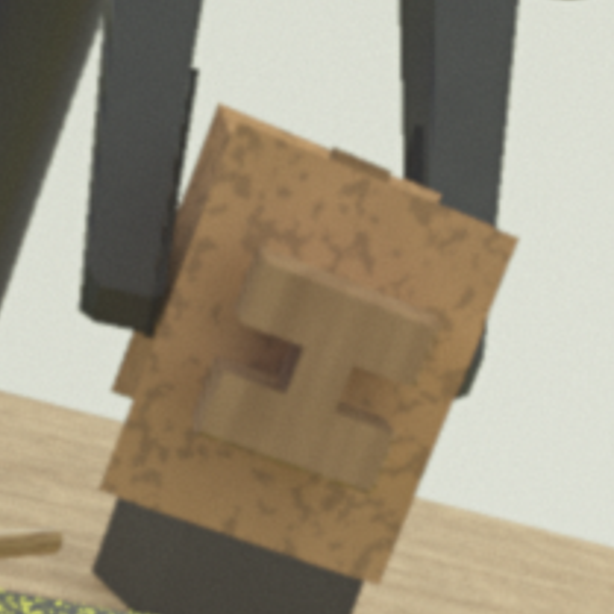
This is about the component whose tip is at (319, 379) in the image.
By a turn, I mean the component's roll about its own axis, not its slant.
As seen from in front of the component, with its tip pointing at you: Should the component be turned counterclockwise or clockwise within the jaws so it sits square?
Counterclockwise
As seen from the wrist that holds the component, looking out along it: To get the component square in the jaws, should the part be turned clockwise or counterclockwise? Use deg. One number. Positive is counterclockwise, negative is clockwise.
-9
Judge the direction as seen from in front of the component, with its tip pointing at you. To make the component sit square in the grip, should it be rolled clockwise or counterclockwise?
Counterclockwise
